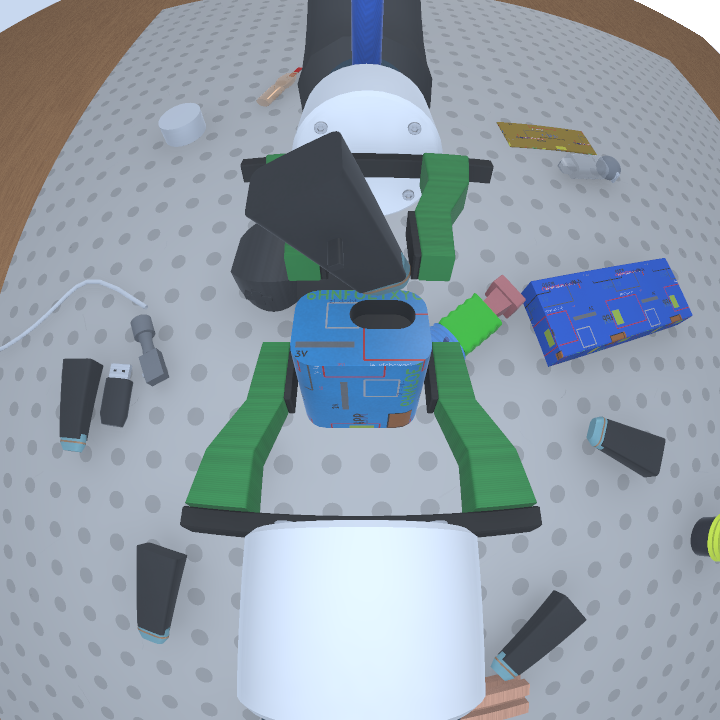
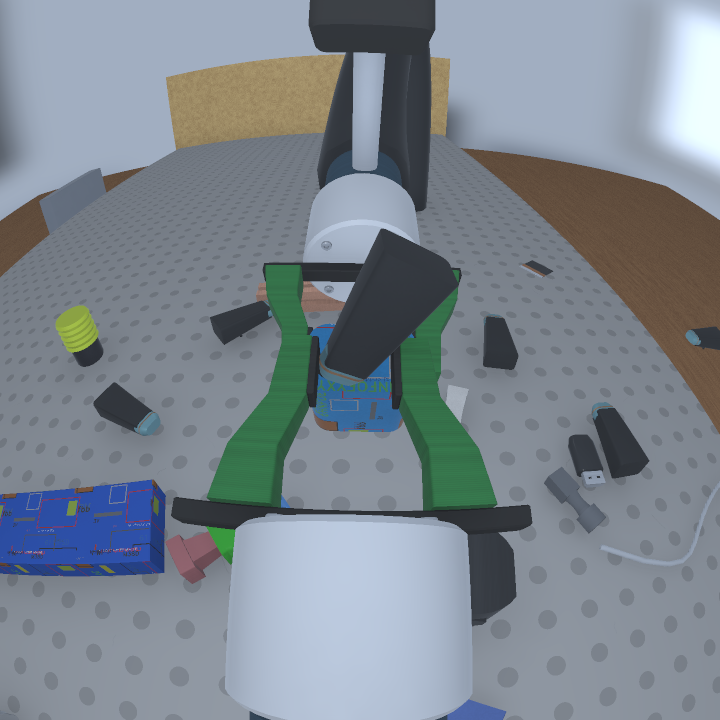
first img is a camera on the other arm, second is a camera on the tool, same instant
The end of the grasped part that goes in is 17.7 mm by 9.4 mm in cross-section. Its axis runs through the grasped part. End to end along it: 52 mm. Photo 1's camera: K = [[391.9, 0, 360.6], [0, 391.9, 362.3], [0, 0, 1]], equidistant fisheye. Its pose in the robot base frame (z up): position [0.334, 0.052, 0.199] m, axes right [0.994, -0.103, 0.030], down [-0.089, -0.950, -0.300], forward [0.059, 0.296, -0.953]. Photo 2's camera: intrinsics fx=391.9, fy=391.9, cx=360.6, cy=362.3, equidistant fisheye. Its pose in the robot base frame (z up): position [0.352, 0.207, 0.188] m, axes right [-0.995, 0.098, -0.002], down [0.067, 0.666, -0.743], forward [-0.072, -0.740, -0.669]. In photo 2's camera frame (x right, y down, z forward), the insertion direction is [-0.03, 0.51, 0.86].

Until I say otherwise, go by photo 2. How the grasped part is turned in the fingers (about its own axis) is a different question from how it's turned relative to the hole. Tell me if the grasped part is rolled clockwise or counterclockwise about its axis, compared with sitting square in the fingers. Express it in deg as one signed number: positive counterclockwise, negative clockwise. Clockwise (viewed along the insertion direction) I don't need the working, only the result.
+4

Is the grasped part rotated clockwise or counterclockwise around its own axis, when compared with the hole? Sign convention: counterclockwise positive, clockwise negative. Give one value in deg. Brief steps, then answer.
Across its tip, its midline runs from (320, 370) to (353, 380)
Matched to the hole, that would run from (320, 370) to (353, 380)
So it's rolled about 0°
So: 0

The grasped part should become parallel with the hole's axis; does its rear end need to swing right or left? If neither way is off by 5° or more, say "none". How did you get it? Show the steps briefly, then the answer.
Tip at (337, 375)
50 mm back along its center line: (416, 261)
If it were straight, that would be at (331, 273)
The difference has a component of 89.7 px right
At about 3.9 px/mm, that's 89.7 / 3.9 = 23.0 mm
Its rear end leans asin(23.0 / 50) = 27° that way, so its tip points left
So: Left

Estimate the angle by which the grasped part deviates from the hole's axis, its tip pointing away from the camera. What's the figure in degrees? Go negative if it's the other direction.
-14

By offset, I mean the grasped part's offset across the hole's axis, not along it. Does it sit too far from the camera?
No.

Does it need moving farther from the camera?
Yes.

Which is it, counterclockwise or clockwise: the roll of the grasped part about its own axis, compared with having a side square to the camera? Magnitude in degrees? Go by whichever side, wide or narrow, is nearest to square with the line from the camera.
25° counterclockwise
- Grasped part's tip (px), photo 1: (389, 283)
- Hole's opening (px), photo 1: (382, 313)
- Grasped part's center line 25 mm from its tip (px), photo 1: (351, 238)
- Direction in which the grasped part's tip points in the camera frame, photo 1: [0.44, 0.29, 0.85]
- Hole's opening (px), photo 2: (343, 365)
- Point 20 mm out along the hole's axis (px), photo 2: (342, 334)
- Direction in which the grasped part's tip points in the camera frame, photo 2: [-0.47, 0.64, 0.61]
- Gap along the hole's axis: 5.9 mm
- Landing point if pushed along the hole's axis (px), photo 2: (337, 383)
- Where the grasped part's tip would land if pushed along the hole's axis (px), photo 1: (388, 296)

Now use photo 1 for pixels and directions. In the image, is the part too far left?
No
